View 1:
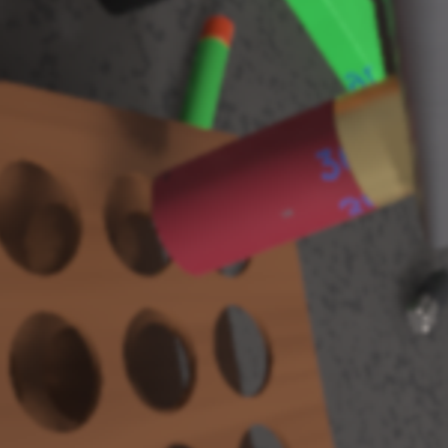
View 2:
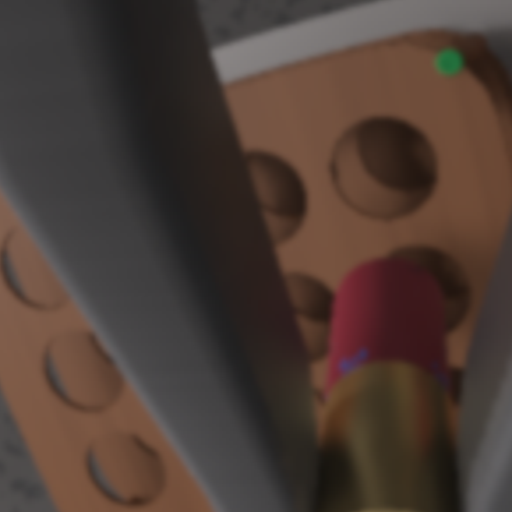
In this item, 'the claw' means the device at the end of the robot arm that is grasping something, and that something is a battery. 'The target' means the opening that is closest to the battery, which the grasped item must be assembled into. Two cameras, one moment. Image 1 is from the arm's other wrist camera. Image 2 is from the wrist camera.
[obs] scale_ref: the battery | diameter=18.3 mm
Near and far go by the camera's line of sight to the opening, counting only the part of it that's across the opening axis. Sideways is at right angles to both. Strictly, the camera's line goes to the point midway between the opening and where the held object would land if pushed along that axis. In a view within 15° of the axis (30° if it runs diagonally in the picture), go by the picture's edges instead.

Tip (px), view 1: [180, 224]
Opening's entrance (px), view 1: [141, 224]
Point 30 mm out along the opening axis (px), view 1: [276, 181]
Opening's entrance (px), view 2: [419, 294]
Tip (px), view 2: [389, 304]
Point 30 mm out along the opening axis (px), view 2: [388, 358]
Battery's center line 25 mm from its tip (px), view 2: [388, 384]
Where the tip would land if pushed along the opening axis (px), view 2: [400, 282]
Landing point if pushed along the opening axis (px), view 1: [132, 238]
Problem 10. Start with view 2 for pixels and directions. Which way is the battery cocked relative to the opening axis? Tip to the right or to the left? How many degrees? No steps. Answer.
13 degrees left
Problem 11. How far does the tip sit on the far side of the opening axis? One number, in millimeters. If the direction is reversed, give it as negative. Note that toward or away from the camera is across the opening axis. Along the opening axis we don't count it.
0
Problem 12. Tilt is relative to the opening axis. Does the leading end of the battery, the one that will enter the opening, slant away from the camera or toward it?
toward
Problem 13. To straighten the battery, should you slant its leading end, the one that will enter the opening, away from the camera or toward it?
away
